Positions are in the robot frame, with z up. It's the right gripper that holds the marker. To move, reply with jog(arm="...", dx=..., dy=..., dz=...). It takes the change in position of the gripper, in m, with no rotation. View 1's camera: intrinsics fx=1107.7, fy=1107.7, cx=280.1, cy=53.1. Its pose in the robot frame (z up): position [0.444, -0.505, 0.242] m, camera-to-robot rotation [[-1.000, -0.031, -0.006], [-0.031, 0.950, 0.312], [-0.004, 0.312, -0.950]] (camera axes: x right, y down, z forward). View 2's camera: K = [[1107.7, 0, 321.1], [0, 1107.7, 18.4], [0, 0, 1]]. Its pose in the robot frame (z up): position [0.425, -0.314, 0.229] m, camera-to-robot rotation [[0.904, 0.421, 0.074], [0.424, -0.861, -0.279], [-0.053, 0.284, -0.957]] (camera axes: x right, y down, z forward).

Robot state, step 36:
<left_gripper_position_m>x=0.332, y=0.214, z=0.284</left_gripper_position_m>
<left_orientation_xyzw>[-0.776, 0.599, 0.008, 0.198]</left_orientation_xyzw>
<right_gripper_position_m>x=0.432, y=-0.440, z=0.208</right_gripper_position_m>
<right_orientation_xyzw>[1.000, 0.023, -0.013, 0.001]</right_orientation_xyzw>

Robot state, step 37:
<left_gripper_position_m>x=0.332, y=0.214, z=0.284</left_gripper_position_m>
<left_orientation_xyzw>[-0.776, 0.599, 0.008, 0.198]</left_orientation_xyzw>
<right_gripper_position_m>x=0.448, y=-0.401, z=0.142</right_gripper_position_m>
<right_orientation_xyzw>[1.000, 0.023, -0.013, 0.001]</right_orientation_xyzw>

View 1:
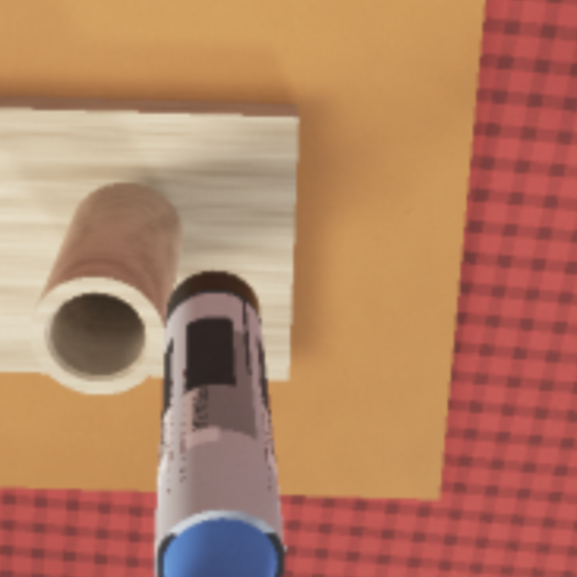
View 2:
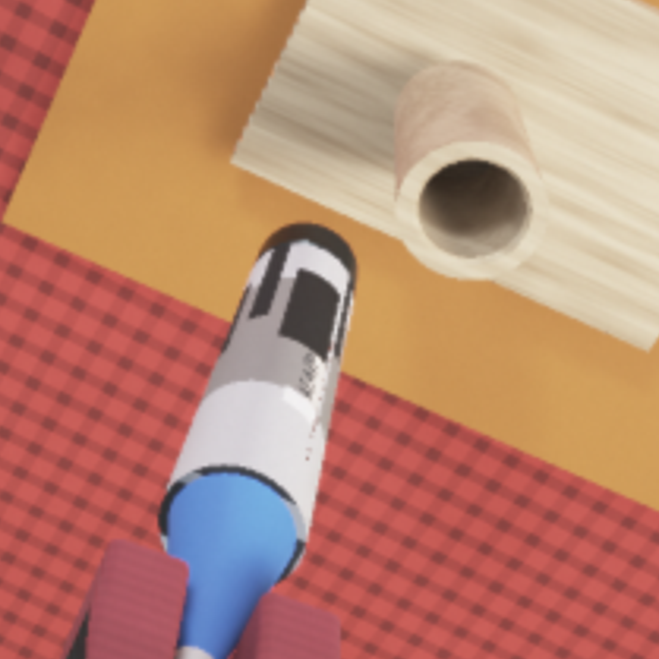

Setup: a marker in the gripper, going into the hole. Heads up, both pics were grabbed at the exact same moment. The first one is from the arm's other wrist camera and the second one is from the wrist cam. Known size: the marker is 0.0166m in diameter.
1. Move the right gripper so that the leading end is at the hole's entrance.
jog(arm="right", dx=0.023, dy=0.015, dz=-0.013)
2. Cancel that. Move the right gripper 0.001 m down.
jog(arm="right", dx=0.000, dy=0.000, dz=-0.001)
